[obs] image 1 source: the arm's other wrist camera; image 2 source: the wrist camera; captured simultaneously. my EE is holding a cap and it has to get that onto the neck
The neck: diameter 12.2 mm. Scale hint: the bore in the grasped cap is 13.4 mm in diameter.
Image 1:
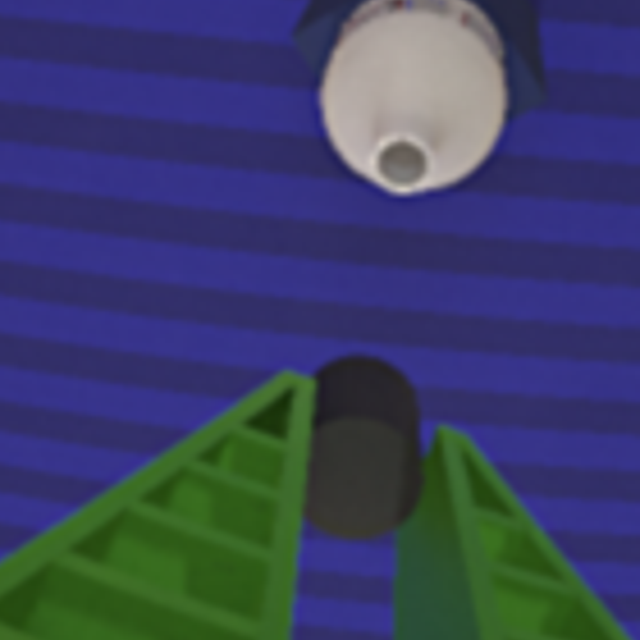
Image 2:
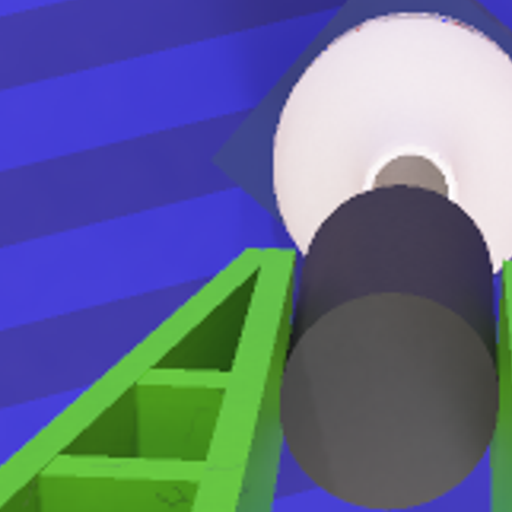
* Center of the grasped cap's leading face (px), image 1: (359, 409)
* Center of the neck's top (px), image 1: (402, 163)
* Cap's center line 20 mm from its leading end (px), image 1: (355, 468)
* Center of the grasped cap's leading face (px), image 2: (398, 277)
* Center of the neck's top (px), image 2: (409, 194)
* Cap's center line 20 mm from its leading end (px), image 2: (391, 379)
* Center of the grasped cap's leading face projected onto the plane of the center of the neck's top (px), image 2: (405, 163)
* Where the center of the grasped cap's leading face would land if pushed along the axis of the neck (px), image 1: (399, 181)

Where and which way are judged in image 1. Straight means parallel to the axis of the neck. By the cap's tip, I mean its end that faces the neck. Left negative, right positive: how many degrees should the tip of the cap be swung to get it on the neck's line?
2°

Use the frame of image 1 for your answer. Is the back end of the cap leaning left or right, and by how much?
Right, 2°

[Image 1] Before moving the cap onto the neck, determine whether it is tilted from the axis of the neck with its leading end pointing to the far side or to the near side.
Far side

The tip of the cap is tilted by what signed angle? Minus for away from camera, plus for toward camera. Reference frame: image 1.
-12°

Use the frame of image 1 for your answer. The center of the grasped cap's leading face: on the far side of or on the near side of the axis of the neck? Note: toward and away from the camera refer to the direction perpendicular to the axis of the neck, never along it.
Far side

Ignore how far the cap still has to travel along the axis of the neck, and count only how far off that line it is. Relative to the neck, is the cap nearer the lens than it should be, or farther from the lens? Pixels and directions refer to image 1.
Farther
